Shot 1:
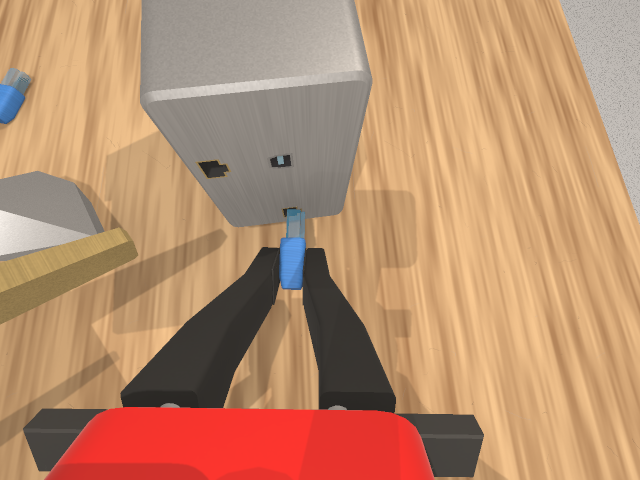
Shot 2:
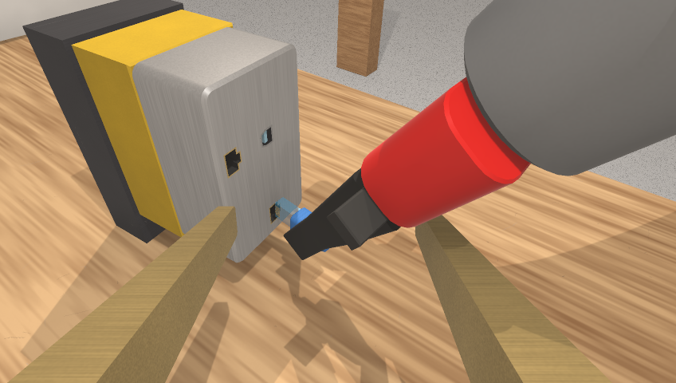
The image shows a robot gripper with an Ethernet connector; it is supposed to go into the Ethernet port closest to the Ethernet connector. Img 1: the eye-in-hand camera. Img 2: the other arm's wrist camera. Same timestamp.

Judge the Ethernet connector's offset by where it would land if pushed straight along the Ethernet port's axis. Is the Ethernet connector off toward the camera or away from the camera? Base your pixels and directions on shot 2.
toward the camera
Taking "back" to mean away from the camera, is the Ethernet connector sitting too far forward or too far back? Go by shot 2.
too far forward
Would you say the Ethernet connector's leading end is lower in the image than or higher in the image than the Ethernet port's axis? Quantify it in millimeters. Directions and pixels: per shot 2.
Higher, 4.2 mm
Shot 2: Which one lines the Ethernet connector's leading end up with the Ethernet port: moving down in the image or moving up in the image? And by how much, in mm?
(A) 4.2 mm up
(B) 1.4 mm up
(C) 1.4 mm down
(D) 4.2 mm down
D
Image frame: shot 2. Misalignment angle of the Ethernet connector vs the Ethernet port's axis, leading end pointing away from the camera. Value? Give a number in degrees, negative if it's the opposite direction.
3
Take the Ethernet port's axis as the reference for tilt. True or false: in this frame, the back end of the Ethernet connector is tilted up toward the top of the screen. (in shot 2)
False
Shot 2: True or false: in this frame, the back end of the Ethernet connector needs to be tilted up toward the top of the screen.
True
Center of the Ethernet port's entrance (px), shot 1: (290, 212)
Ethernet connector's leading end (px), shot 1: (294, 212)
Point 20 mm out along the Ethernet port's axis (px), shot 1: (294, 248)
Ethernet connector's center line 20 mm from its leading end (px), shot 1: (293, 250)
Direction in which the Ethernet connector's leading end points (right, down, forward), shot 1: [0.02, -0.97, 0.23]
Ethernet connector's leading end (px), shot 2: (279, 206)
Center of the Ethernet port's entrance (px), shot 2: (274, 212)
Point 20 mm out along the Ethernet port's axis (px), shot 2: (302, 225)
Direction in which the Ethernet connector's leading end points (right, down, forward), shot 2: [-0.77, -0.47, 0.44]
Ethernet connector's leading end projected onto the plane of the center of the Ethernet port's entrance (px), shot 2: (276, 205)
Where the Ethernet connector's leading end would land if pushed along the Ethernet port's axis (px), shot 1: (294, 209)
